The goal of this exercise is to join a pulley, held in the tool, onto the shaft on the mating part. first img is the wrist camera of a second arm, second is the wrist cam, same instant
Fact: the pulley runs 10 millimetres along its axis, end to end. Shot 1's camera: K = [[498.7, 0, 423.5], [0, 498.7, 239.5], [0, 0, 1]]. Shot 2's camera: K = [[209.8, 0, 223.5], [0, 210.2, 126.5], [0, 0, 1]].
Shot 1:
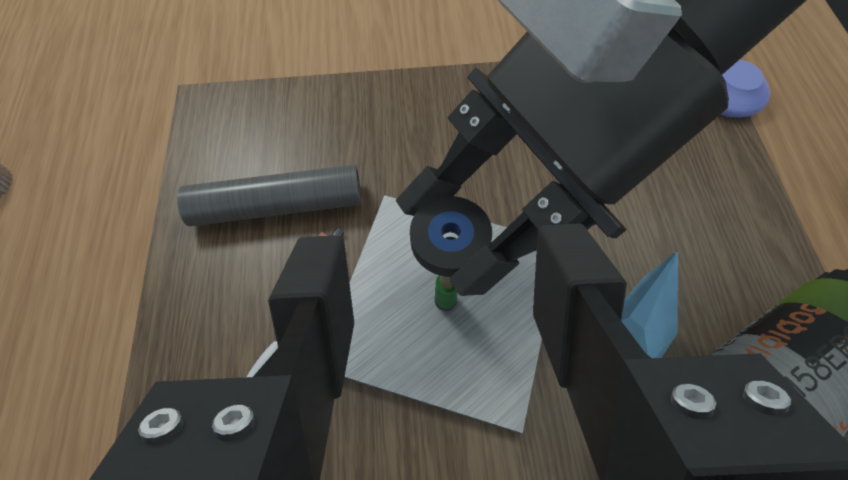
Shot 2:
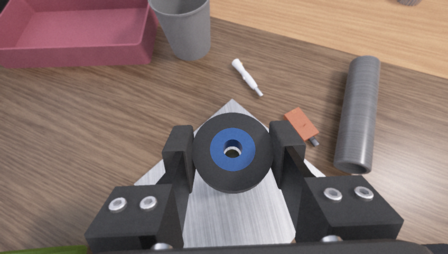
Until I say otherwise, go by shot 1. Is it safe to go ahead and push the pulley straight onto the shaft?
Yes. It's lined up and straight, so slide it straight on.
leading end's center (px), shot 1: (450, 241)
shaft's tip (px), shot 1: (450, 243)
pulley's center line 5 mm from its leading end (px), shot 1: (450, 236)
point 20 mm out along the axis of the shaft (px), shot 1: (451, 223)
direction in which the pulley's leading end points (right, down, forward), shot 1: [0.02, 0.46, 0.89]
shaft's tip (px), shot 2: (232, 156)
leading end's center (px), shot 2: (232, 154)
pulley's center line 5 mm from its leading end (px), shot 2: (232, 151)
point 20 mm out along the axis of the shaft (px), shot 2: (231, 142)
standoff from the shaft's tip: 2.7 mm
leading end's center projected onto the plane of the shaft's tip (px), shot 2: (232, 156)
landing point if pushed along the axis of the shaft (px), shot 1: (450, 243)
